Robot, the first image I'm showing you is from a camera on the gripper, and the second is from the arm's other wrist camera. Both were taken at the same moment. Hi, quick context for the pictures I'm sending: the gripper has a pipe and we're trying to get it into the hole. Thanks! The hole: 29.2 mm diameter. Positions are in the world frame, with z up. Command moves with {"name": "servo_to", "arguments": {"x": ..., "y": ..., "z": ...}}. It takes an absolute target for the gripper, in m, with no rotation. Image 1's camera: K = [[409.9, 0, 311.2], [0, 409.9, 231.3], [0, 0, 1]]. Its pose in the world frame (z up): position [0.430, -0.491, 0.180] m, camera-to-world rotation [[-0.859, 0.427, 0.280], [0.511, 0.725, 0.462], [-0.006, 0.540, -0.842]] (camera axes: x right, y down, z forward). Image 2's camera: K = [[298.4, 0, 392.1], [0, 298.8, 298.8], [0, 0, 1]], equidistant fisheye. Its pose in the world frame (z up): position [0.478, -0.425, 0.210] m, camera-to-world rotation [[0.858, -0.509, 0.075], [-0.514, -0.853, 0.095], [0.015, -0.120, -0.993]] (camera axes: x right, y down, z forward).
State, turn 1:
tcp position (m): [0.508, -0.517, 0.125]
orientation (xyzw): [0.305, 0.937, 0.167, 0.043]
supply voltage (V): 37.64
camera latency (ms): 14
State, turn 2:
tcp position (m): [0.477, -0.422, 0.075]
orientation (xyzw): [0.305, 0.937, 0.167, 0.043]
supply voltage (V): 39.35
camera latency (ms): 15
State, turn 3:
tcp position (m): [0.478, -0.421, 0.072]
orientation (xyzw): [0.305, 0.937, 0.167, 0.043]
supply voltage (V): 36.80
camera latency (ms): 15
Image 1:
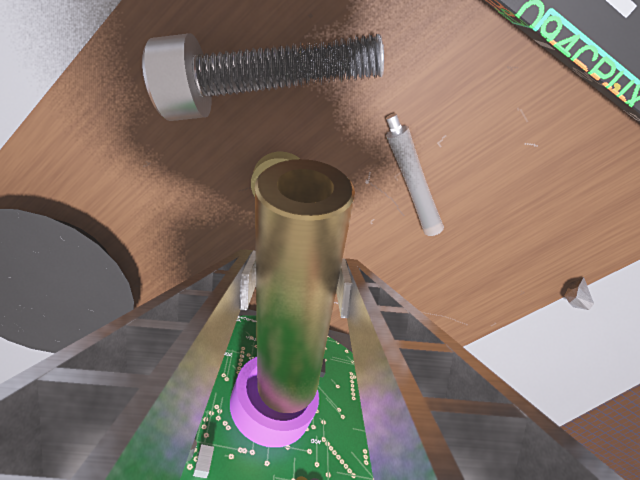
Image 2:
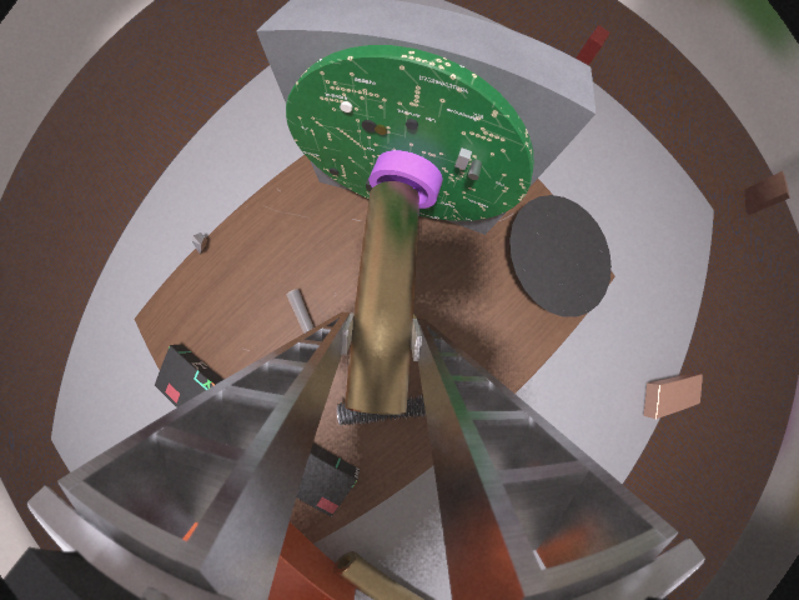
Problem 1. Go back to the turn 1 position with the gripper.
{"name": "servo_to", "arguments": {"x": 0.508, "y": -0.517, "z": 0.125}}
